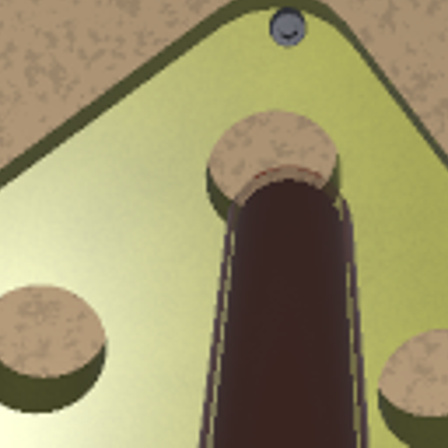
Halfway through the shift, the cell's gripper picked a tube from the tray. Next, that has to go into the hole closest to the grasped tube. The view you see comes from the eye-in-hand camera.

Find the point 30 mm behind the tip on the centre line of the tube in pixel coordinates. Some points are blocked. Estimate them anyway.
(285, 404)
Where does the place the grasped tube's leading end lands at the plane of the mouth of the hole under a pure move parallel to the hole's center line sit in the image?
(283, 151)
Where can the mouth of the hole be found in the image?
(274, 176)
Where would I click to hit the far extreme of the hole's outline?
(278, 240)
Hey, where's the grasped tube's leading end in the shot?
(289, 224)
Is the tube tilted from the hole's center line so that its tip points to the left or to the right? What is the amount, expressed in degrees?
Right, 4 deg
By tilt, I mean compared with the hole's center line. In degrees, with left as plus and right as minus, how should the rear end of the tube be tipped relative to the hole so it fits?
-4°
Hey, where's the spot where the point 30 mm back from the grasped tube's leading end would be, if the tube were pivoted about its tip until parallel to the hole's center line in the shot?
(306, 422)
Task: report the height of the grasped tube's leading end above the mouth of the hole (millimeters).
16.0 mm
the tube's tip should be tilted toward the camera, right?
yes
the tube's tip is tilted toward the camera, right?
no
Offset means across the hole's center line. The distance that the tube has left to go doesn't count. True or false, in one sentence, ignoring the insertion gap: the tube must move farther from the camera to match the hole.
True, it must move farther from the camera.
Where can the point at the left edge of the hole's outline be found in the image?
(205, 183)
